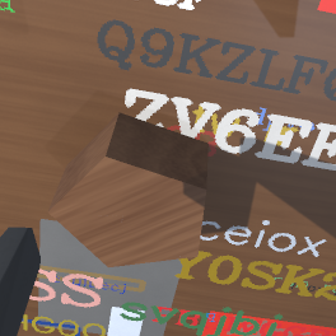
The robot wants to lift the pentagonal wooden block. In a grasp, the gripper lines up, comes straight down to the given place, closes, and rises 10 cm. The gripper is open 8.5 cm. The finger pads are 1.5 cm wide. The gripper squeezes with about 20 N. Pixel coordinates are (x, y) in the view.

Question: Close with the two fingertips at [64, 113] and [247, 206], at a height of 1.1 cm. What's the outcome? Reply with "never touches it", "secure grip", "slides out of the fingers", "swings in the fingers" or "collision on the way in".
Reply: secure grip
